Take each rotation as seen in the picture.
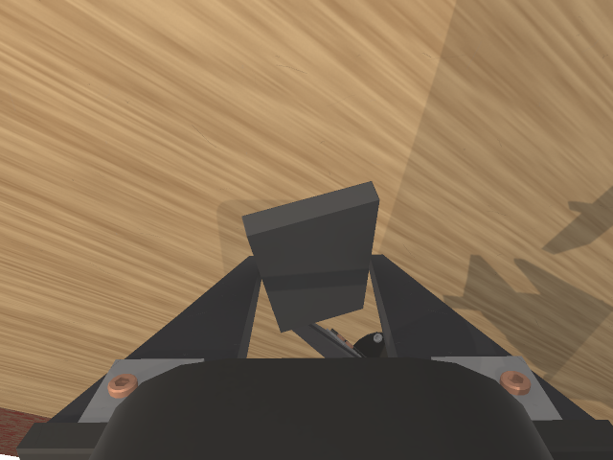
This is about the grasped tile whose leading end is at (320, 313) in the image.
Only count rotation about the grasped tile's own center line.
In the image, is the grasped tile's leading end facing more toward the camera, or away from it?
away
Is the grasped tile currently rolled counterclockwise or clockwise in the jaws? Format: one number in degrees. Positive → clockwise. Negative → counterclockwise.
-16
